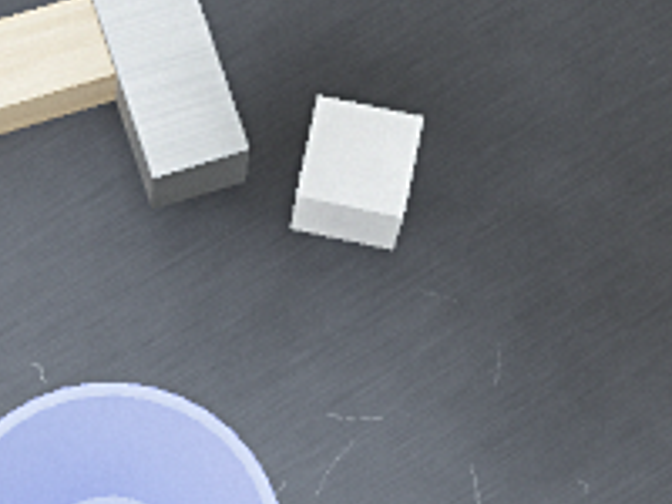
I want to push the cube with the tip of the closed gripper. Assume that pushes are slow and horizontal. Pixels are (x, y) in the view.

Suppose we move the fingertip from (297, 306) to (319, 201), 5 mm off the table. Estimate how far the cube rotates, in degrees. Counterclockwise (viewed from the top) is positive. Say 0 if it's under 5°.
-28

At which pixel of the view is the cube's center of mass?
(355, 173)

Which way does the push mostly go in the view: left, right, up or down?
up
